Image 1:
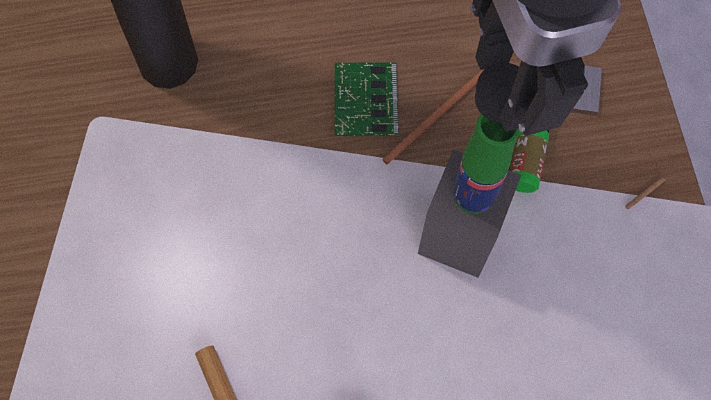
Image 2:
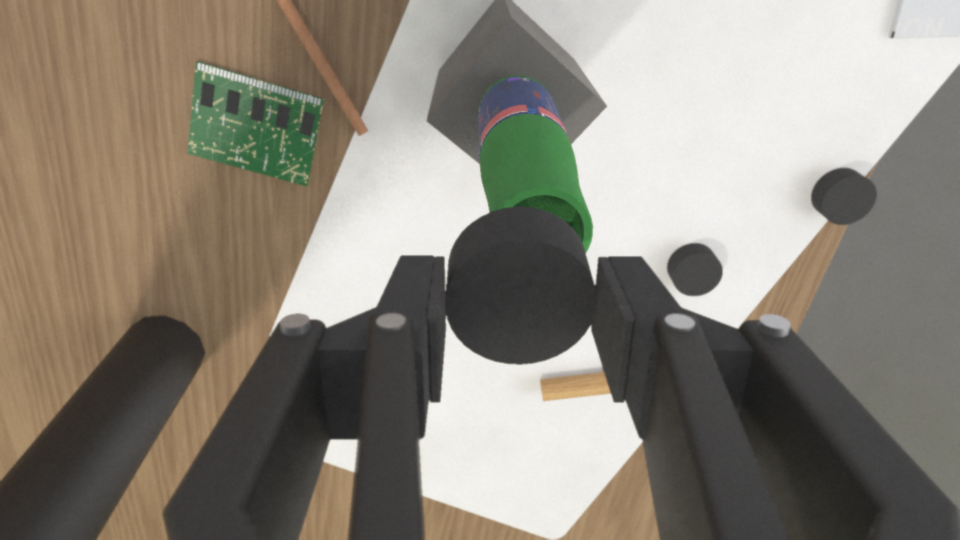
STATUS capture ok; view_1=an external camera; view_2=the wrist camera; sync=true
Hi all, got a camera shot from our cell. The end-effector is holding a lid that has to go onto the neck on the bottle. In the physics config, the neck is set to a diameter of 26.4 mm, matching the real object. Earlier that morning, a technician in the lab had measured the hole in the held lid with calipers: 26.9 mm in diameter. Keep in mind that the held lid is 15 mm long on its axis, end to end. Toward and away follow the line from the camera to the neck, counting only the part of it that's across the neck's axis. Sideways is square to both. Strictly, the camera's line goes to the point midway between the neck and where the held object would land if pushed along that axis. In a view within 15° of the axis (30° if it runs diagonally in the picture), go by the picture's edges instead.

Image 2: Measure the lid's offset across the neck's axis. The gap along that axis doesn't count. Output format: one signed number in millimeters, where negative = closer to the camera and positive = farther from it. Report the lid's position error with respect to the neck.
-3
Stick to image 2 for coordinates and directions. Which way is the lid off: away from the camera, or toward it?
toward
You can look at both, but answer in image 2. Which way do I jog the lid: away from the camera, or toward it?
away
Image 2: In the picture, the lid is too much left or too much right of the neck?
Too much left
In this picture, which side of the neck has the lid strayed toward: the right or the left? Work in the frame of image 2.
It has strayed toward the left.
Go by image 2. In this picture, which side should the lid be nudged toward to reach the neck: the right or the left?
It should be nudged toward the right.
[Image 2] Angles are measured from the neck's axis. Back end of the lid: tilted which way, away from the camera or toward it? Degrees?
Away from the camera, 3°
